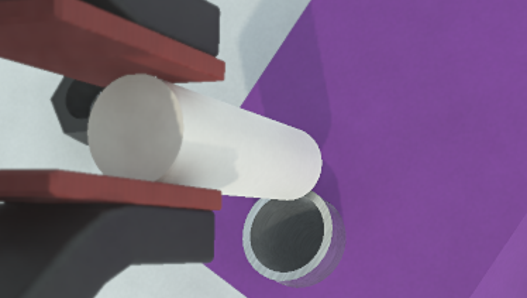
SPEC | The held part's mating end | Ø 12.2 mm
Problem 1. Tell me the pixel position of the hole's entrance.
(286, 232)
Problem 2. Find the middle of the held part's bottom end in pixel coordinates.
(288, 164)
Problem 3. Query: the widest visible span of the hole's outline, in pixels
81
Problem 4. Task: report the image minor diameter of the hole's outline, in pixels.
72
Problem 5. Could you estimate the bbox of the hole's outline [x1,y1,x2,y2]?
[250, 193, 324, 272]
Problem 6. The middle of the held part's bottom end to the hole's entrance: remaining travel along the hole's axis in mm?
2.0 mm
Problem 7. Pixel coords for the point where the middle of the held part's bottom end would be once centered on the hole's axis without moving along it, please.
(281, 229)
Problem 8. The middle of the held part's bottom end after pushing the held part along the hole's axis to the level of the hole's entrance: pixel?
(293, 167)
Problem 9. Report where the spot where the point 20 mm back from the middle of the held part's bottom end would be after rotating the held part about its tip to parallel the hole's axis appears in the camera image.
(231, 121)
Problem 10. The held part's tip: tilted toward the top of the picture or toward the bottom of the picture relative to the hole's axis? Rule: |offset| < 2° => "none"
up
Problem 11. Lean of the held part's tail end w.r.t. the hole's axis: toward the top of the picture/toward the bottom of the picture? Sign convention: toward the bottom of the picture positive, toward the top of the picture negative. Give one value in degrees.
12
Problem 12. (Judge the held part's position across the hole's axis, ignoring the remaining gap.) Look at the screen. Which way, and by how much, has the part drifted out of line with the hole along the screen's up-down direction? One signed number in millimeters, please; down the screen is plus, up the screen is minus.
-10.7 mm
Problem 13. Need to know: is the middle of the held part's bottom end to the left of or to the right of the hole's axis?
right
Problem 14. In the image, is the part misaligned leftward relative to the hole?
No
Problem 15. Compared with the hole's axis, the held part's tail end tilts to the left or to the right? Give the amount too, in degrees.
1° left
